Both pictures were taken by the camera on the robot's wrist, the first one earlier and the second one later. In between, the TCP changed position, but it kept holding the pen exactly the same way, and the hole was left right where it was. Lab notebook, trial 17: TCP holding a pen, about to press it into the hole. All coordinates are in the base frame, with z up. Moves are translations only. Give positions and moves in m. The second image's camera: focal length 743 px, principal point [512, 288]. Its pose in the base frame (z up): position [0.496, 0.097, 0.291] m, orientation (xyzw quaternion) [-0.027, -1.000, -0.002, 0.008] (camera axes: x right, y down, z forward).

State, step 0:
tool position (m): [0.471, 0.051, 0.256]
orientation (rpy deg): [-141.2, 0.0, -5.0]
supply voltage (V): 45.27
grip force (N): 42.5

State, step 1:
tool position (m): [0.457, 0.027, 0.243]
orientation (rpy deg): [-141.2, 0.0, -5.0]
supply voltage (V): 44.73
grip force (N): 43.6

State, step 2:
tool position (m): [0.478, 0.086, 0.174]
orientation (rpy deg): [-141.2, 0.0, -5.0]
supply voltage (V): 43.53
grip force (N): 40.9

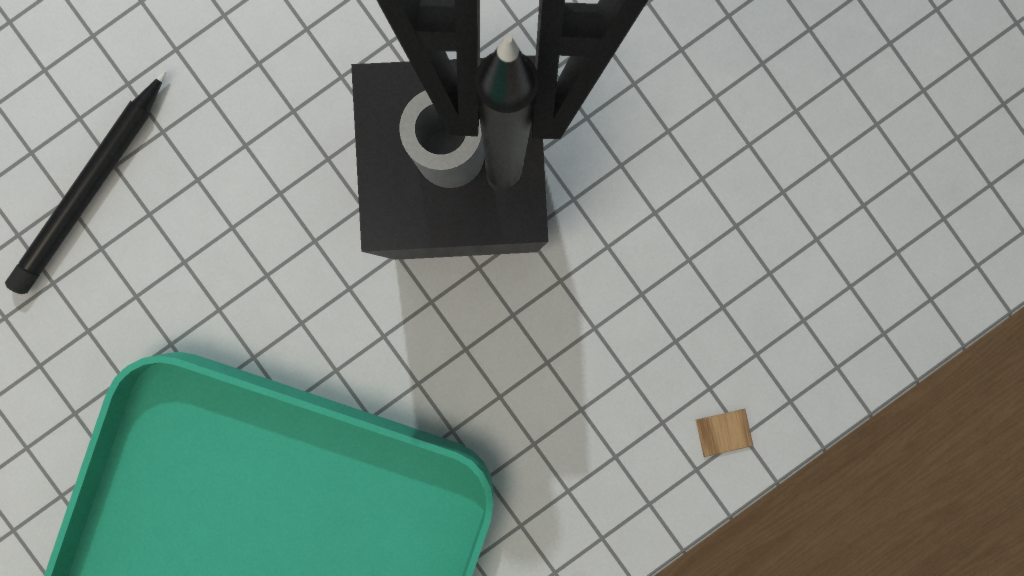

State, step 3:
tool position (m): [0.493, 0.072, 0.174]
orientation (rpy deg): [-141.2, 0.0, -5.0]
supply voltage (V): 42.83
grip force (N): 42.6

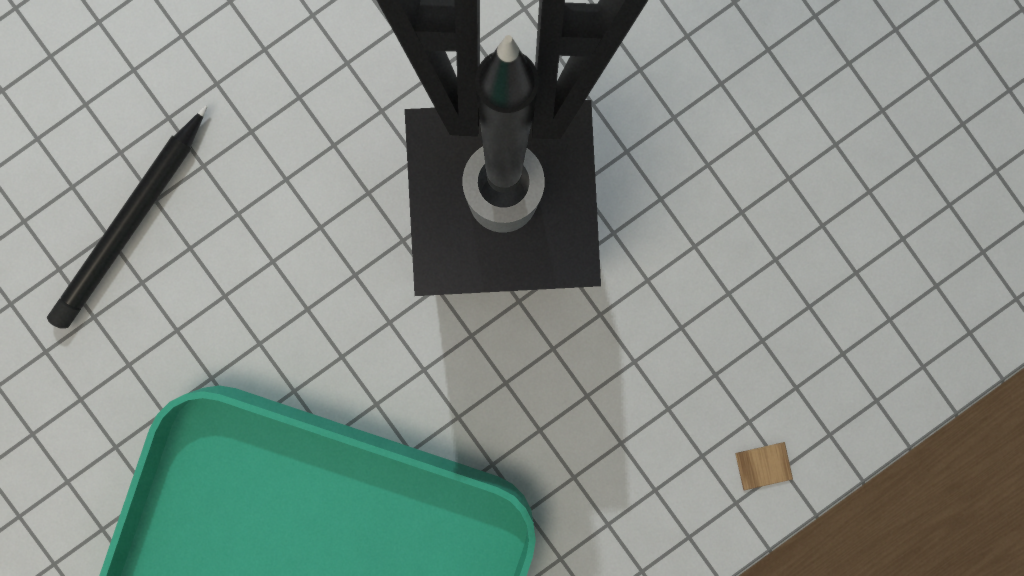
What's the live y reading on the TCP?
0.072 m

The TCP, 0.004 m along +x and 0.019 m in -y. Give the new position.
[0.497, 0.053, 0.174]

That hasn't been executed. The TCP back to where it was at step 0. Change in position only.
[-0.022, -0.021, 0.082]

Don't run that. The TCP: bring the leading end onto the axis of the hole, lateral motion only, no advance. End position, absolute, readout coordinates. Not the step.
[0.493, 0.073, 0.174]
